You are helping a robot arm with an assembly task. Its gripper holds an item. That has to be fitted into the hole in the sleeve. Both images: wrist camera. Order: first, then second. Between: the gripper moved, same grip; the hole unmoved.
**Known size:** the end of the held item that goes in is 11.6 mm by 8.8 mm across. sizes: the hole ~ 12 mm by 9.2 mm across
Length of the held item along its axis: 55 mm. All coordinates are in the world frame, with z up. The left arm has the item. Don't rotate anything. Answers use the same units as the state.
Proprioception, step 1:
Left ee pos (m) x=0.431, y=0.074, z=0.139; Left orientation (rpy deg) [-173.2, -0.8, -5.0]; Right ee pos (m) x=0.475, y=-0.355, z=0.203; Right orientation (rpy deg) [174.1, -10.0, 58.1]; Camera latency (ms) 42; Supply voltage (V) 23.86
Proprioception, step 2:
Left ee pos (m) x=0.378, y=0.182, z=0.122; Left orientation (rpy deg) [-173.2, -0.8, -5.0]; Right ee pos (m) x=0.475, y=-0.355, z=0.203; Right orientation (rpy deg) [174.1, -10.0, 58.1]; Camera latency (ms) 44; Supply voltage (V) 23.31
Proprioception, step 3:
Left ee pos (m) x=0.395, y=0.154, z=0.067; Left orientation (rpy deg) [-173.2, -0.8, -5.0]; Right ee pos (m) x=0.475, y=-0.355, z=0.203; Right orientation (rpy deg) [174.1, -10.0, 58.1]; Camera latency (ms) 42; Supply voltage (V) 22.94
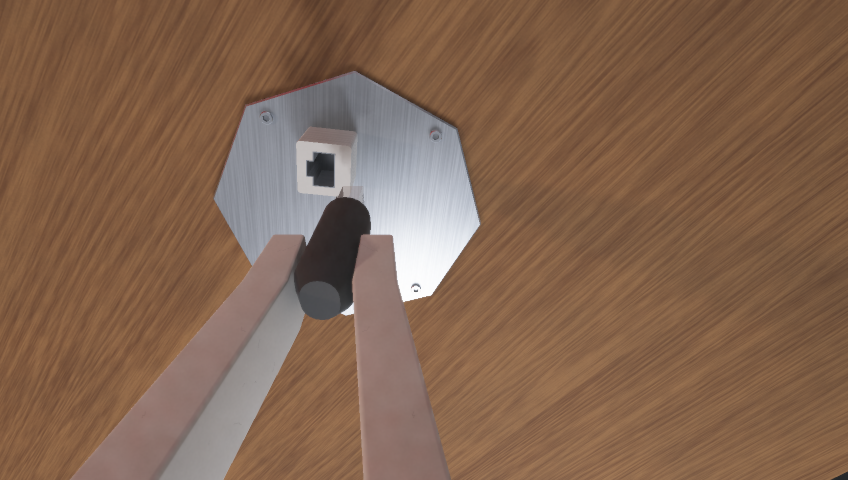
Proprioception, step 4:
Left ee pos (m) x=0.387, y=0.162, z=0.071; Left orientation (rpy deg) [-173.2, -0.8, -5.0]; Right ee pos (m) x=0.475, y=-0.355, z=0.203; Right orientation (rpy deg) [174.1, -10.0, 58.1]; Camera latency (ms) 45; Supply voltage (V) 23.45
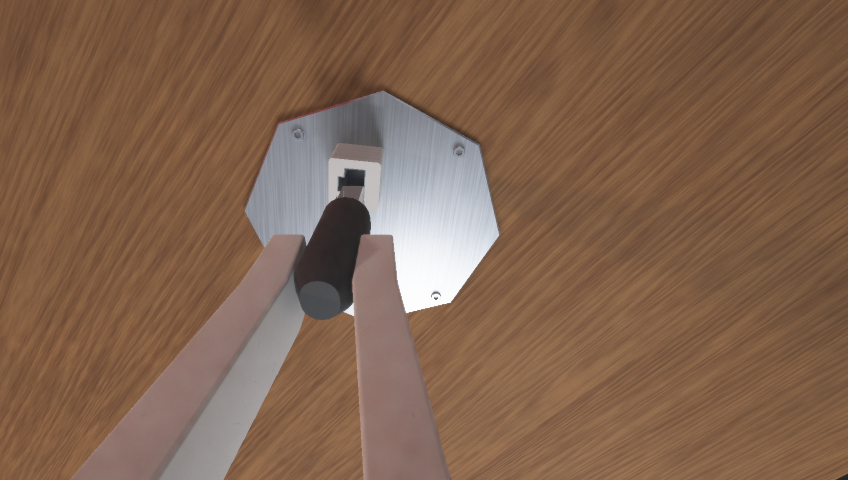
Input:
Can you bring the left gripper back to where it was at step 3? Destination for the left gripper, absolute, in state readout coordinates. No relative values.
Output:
x=0.395, y=0.154, z=0.067
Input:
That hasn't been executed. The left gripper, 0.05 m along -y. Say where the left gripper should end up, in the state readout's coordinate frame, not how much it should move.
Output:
x=0.387, y=0.112, z=0.071
